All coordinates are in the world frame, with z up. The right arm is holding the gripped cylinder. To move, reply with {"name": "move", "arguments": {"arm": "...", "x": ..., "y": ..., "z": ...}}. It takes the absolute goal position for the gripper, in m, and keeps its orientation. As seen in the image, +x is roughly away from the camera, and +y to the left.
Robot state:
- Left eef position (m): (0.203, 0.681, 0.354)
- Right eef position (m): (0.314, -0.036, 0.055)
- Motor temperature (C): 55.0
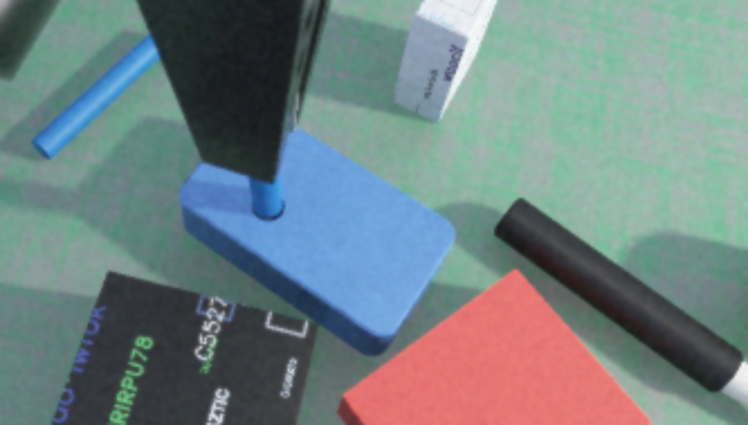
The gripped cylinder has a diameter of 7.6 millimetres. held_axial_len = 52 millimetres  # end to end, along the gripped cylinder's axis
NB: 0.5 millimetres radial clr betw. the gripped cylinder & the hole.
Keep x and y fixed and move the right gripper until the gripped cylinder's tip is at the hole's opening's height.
{"name": "move", "arguments": {"arm": "right", "x": 0.314, "y": -0.036, "z": 0.055}}
